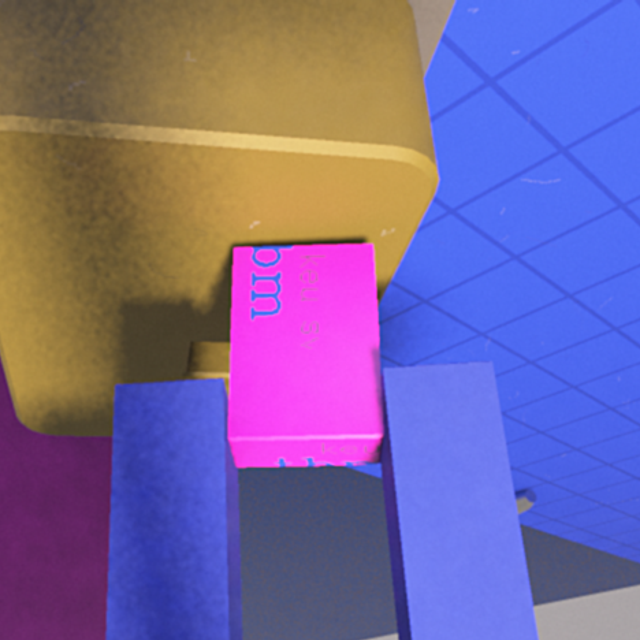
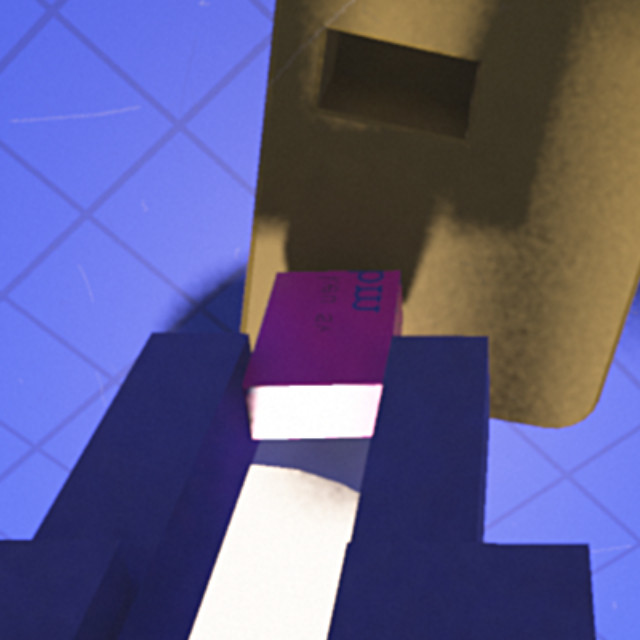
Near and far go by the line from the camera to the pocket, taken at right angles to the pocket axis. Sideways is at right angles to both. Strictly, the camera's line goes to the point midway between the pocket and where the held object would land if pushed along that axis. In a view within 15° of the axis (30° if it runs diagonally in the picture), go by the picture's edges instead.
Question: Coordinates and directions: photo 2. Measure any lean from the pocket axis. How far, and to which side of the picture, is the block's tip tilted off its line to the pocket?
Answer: 3° to the left

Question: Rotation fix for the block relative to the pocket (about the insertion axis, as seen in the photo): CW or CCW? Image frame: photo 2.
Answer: CW

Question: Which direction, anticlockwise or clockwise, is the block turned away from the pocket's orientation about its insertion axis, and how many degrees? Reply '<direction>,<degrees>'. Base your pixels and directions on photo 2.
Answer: anticlockwise,12

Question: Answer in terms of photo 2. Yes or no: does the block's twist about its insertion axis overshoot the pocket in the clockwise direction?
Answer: No

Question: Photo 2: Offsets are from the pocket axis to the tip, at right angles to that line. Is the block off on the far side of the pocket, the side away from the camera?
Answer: Yes
